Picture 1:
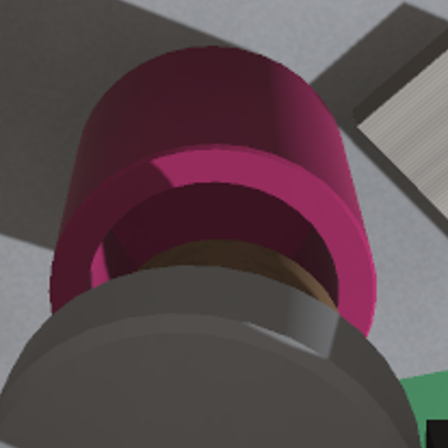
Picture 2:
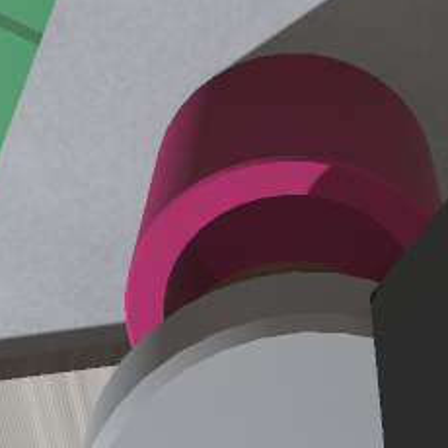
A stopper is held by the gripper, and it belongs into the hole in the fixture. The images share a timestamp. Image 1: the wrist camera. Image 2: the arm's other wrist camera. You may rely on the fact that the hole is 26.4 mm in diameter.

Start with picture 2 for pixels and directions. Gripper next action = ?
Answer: Tilt the stopper's back end 4 degrees left and 6 degrees farther from the camera, pivoting on its leading end. Shift the stopper 0.5 mm right and 1.1 mm closer to the camera. Then slide it straight in.
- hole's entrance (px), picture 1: [213, 297]
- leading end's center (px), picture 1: [226, 348]
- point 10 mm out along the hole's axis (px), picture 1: [214, 352]
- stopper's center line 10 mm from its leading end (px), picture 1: [214, 412]
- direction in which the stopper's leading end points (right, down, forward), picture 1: [0.12, -0.27, 0.95]
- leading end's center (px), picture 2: [287, 377]
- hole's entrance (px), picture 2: [293, 312]
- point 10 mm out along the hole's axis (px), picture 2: [293, 370]
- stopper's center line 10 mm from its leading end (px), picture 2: [295, 436]
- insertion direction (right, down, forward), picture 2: [0.00, -0.29, 0.96]
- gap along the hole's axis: 9.6 mm
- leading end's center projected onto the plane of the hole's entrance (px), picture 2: [288, 321]
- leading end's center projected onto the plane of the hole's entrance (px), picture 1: [224, 295]
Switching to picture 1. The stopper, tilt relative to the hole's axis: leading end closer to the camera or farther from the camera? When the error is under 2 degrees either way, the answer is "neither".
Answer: neither
